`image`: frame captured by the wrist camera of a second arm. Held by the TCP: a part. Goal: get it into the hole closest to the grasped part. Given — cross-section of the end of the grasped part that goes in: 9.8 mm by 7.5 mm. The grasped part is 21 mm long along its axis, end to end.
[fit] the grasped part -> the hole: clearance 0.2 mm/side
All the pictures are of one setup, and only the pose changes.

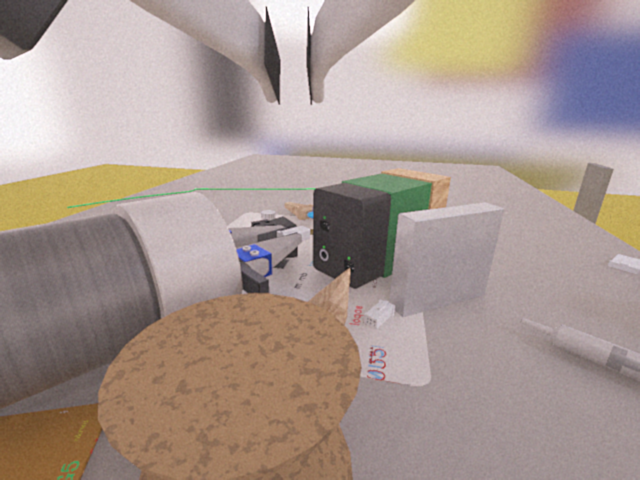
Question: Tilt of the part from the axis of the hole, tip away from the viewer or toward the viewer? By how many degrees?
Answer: 1 degree toward

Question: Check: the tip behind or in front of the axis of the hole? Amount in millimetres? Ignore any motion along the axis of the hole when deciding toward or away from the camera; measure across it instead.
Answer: 5.4 mm in front

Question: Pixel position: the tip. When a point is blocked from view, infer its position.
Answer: (305, 232)

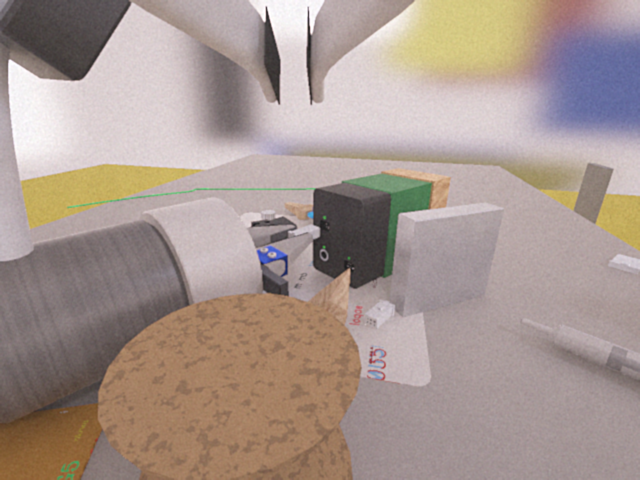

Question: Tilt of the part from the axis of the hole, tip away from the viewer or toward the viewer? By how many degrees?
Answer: 1 degree toward

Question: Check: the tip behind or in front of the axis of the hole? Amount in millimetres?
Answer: 0.5 mm behind

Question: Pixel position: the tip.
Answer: (315, 230)

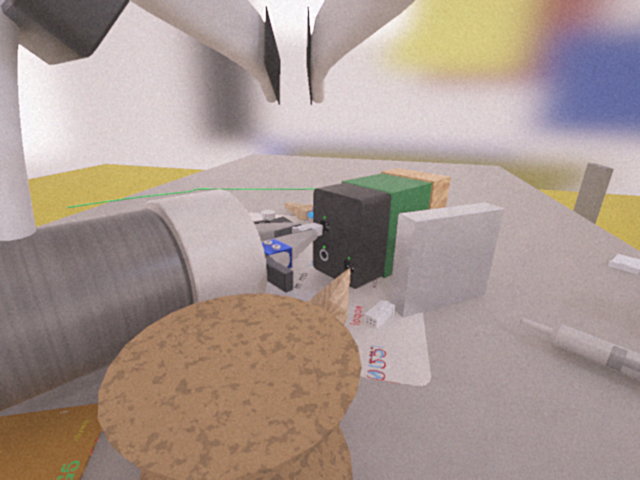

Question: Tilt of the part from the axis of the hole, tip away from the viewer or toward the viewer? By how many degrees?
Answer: 6 degrees away

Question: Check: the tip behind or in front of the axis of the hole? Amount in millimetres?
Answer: 1.3 mm in front

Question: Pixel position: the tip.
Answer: (317, 228)

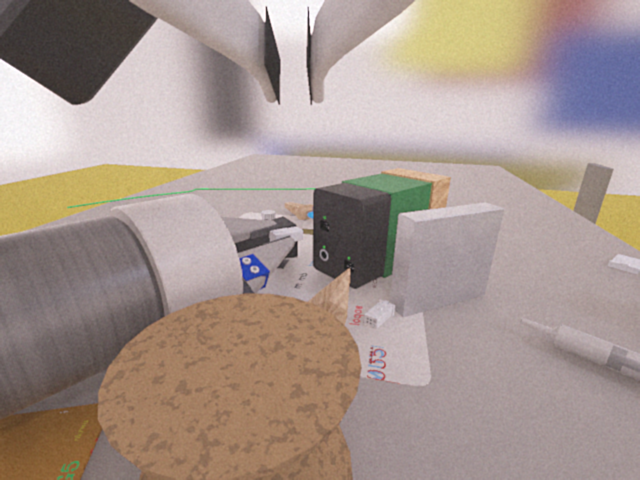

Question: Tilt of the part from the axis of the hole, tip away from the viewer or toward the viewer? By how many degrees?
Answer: 11 degrees toward

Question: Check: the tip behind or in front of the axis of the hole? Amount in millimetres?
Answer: 0.0 mm

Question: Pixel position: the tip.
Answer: (300, 233)

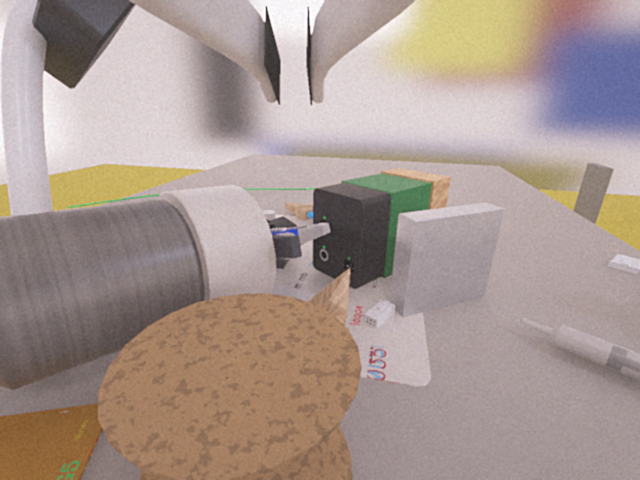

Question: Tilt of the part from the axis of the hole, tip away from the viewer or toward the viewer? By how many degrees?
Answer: 2 degrees away

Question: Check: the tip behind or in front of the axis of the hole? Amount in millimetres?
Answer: 2.8 mm in front

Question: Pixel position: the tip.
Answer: (325, 227)

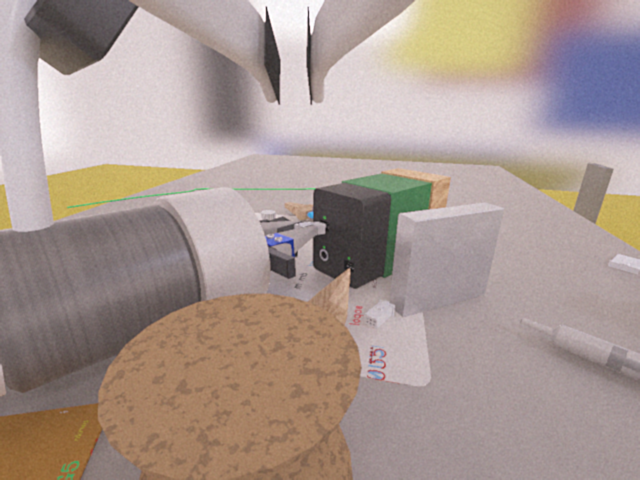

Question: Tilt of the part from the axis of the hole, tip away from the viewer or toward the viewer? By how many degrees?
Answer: 2 degrees toward

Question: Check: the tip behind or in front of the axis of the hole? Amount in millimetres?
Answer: 1.8 mm behind

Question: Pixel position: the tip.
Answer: (321, 227)

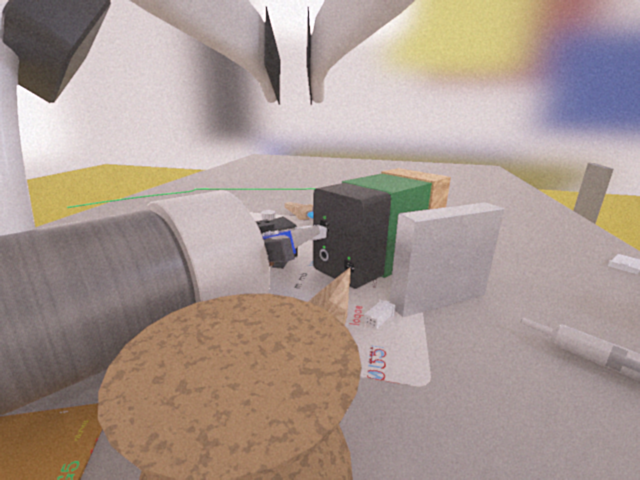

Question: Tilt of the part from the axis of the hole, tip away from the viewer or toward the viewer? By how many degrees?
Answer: 3 degrees away

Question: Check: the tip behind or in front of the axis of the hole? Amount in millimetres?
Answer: 5.1 mm in front

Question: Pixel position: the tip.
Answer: (321, 231)

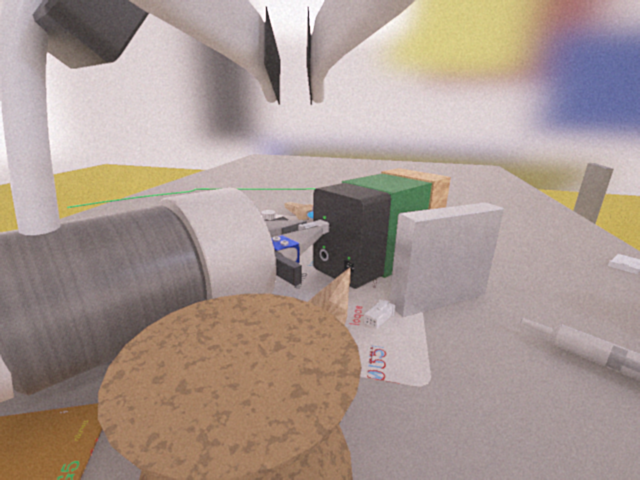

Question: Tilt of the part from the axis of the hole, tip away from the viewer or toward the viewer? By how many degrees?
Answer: 0 degrees

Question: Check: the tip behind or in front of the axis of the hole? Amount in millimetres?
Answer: 0.0 mm

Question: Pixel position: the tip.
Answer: (324, 225)
